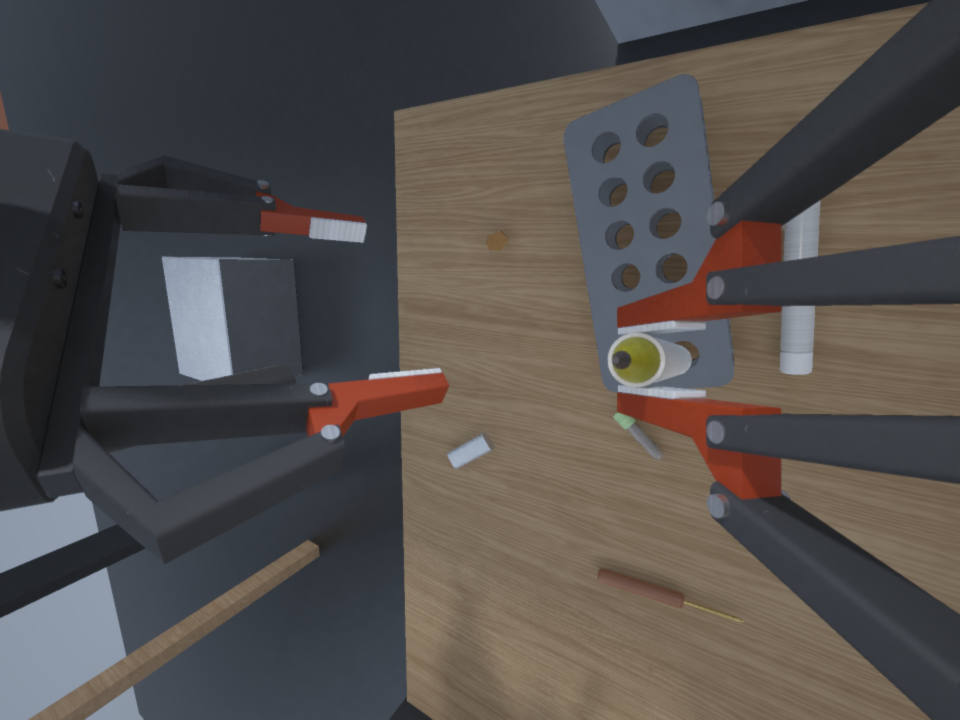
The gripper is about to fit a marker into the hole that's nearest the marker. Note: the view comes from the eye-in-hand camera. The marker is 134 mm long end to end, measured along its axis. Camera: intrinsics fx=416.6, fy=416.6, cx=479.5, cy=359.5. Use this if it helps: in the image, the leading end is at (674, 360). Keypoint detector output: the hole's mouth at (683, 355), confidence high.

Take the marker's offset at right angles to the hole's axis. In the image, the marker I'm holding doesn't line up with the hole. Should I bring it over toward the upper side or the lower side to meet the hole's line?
lower

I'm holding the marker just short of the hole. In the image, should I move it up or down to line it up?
down

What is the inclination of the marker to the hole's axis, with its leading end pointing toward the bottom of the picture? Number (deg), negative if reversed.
+11

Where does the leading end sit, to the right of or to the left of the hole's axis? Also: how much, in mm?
0.5 mm left

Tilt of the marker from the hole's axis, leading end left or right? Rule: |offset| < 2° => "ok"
ok
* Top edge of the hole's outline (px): (684, 341)
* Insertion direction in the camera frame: [0.52, -0.19, 0.83]
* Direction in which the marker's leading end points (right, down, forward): [0.51, 0.00, 0.86]

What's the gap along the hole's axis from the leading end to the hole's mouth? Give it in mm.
Can't tell exactly when looking along the axis: probably 23 to 51 mm. A side view would settle it.
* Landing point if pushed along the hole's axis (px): (682, 347)
